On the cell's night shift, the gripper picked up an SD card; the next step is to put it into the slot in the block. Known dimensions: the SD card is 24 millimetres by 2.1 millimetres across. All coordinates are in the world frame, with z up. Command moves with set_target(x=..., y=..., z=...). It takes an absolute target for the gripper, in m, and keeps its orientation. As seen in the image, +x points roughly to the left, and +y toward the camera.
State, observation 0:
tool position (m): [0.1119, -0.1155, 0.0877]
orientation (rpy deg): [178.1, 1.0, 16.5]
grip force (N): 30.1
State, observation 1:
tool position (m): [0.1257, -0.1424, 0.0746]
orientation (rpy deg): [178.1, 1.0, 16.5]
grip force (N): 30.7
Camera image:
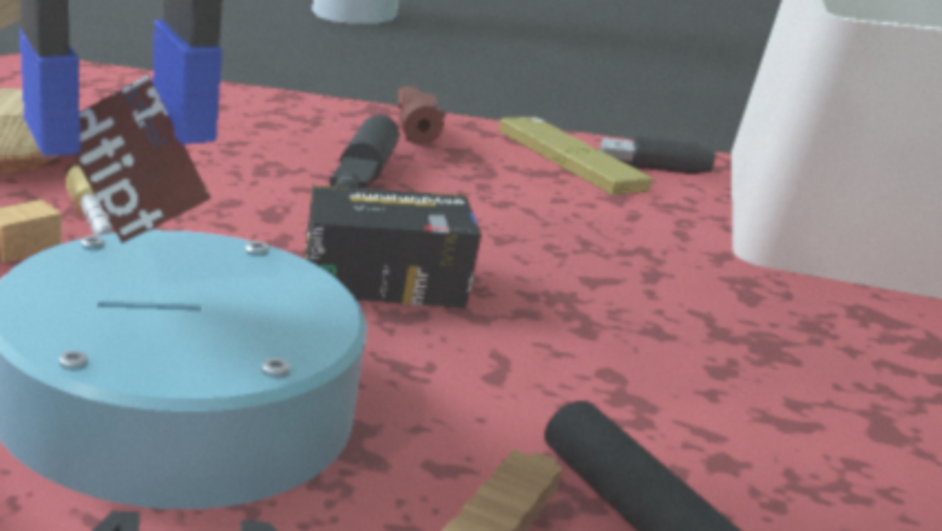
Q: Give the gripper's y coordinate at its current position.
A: -0.1424
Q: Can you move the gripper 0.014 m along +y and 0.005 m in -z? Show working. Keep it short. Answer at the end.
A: Now at [0.1257, -0.1424, 0.0746]
Move by [0.0000, 0.0140, -0.0050]
x: 0.1257 + 0.0000 = 0.1257
y: -0.1424 + 0.0140 = -0.1284
z: 0.0746 - 0.0050 = 0.0696
So: set_target(x=0.1257, y=-0.1284, z=0.0696)
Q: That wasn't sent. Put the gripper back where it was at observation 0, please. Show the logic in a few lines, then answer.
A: Now at [0.1257, -0.1424, 0.0746]
Move by [-0.0138, 0.0269, 0.0131]
x: 0.1257 - 0.0138 = 0.1119
y: -0.1424 + 0.0269 = -0.1155
z: 0.0746 + 0.0131 = 0.0877
So: set_target(x=0.1119, y=-0.1155, z=0.0877)
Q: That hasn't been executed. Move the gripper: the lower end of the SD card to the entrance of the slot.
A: set_target(x=0.1287, y=-0.1328, z=0.0567)
